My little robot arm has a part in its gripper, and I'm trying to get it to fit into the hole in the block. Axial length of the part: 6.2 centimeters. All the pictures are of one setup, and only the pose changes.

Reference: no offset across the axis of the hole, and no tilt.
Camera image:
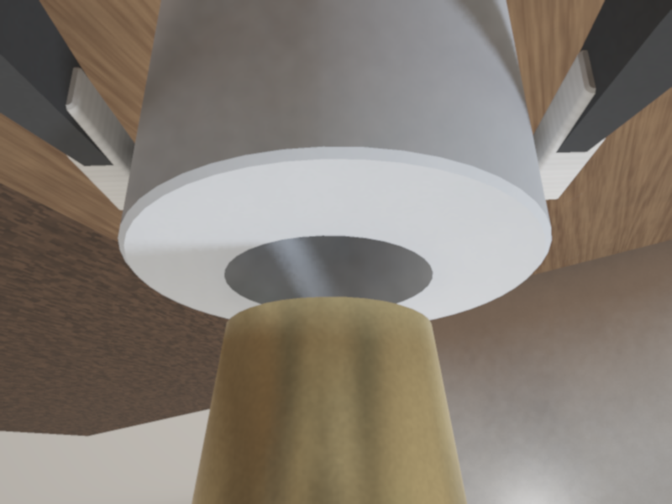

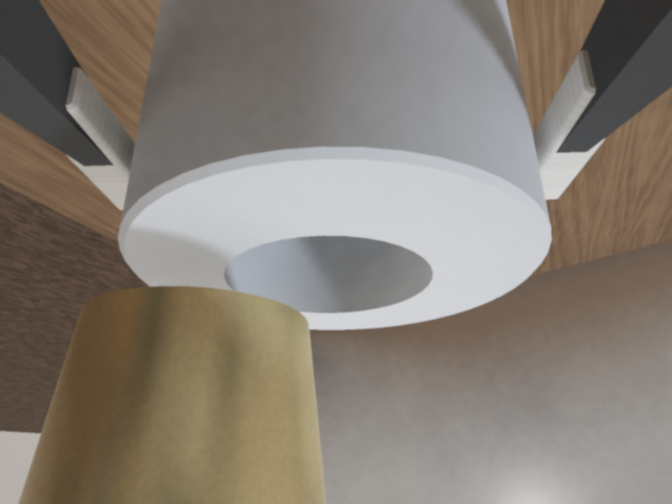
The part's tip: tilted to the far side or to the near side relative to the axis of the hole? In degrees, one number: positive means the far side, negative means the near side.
0

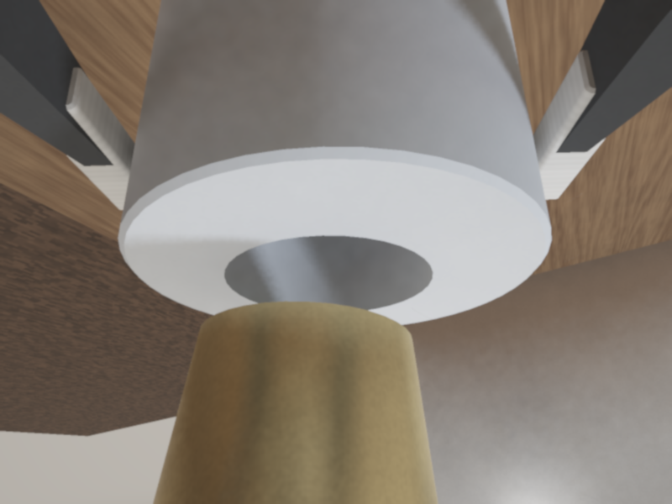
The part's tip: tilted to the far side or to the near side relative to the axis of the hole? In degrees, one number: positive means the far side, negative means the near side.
3

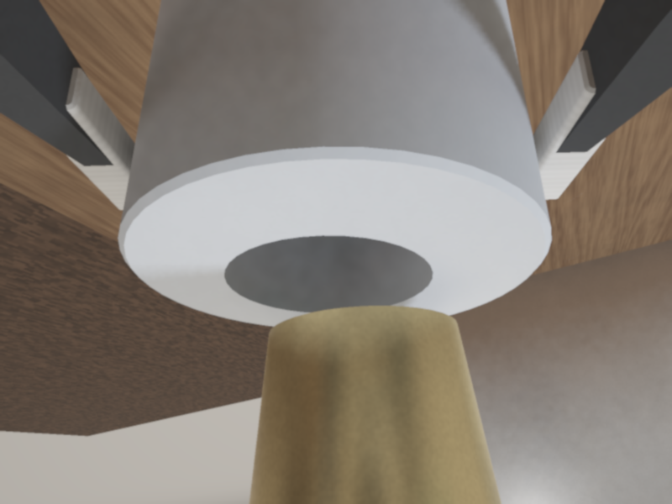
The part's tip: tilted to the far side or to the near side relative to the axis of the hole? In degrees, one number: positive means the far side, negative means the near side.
-2

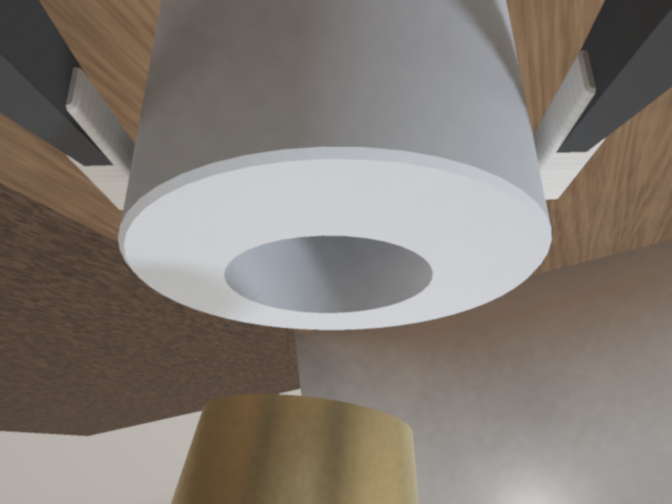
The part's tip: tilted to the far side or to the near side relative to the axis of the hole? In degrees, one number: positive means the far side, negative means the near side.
6

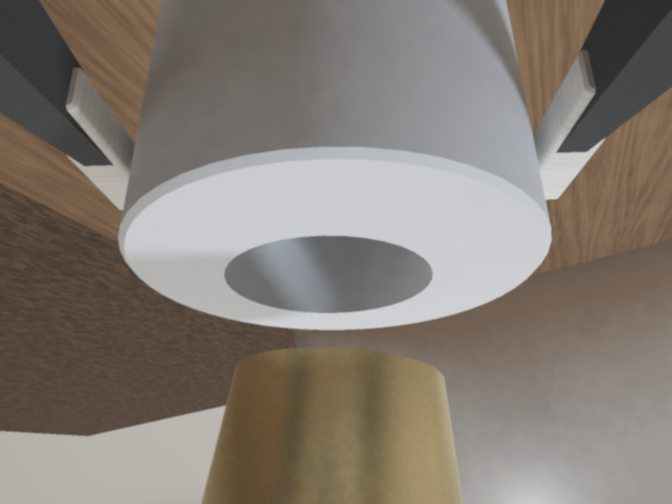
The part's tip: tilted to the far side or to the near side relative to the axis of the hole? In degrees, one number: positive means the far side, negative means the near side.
3

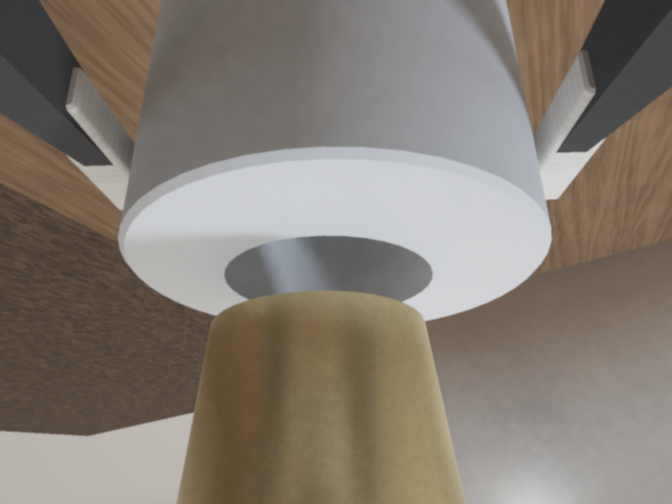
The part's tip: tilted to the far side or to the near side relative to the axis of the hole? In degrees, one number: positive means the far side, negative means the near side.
2

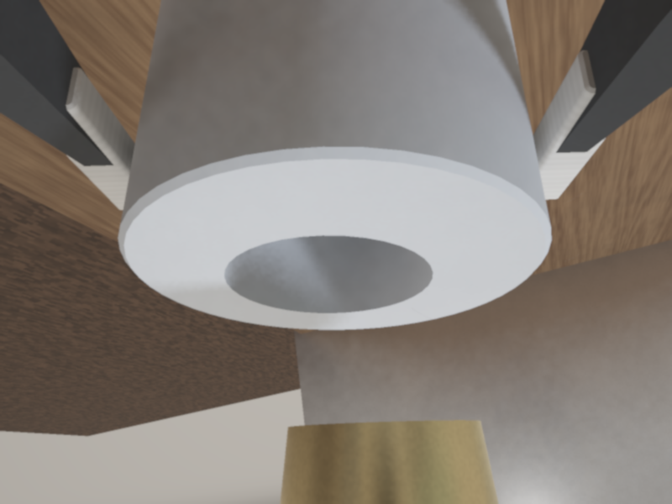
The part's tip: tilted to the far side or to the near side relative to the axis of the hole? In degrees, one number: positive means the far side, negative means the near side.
-5
